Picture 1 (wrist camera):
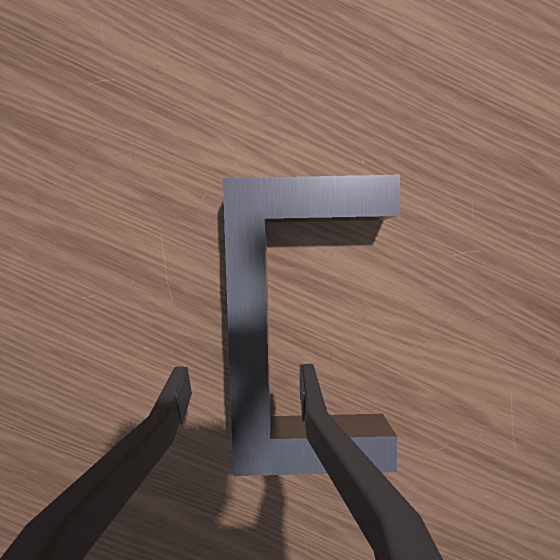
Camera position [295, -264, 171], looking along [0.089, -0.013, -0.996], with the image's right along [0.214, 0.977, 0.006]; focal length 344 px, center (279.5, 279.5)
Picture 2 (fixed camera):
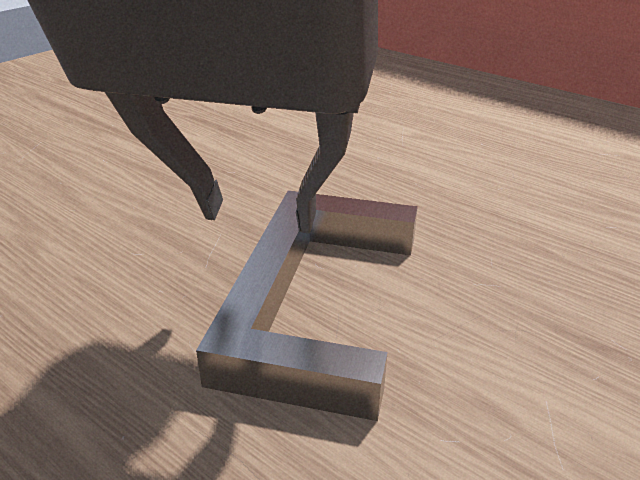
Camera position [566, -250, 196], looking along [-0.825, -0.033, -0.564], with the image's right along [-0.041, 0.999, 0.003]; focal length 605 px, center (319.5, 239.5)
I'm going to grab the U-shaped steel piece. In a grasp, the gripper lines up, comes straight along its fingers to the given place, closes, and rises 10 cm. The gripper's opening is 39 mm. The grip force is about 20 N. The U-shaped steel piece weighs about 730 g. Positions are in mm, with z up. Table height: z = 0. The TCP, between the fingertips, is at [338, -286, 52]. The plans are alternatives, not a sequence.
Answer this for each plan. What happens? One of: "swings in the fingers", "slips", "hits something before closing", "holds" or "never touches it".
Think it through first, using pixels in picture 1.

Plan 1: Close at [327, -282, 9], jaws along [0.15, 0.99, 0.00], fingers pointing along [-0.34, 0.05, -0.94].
Open fingertips: [215, 324] and [296, 318]
Their height above the table: 9 mm
Way in: clear.
The fingers overlap it by 15 mm from their tips.
Width at the pads: 17 mm
Once gripped, the pads press on it head-on.
Weight: about 730 g
Center of mass: [286, 326]
The pads can hold that.
Answer: holds

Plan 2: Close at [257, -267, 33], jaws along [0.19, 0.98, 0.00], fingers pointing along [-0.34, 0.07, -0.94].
Open fingertips: [198, 155] and [298, 153]
Their height above the table: 33 mm
Way in: clear.
Between the pads: nothing. They close 27 mm to the side of it.
Answer: never touches it

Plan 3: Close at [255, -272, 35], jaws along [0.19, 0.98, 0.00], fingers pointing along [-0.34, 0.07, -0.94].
Open fingertips: [184, 152] and [286, 150]
Their height above the table: 35 mm
Way in: clear.
Between the pads: nothing. They close 33 mm to the side of it.
Answer: never touches it
